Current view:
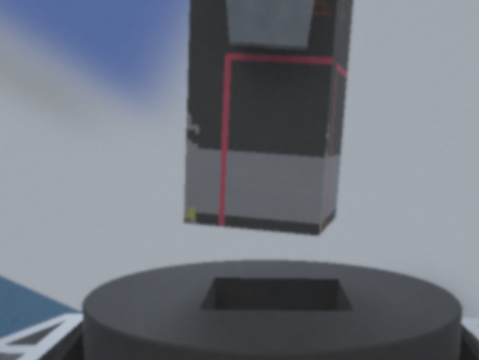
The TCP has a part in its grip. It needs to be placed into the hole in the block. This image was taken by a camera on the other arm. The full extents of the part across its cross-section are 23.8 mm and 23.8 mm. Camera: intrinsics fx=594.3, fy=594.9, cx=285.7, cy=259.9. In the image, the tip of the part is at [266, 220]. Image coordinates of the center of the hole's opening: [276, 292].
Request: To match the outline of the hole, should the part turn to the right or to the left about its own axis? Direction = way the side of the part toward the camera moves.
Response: right
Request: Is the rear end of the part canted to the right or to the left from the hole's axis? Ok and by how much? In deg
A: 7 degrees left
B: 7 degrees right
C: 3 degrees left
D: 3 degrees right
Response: D
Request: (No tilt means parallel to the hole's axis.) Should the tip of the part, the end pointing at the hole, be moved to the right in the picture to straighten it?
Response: Yes
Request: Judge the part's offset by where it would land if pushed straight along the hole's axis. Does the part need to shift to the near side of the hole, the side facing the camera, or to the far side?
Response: near
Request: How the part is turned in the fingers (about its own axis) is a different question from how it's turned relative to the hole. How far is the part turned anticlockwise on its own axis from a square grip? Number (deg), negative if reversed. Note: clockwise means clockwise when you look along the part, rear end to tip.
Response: -12
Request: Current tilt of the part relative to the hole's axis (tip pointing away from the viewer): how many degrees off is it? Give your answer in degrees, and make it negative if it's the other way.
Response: 2
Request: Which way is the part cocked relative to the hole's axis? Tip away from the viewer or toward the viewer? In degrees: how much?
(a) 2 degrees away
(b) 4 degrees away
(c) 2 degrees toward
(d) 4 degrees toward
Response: a
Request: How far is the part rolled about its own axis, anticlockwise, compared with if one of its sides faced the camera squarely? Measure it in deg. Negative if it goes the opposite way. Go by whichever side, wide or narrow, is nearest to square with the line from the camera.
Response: -13
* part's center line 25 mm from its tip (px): [273, 82]
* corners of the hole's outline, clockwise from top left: [214, 277], [338, 278], [354, 311], [198, 309]
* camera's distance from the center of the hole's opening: 10.8 cm
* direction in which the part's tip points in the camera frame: [-0.06, 0.97, 0.21]
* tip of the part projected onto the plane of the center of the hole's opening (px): [265, 284]
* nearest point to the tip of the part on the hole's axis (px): [277, 224]
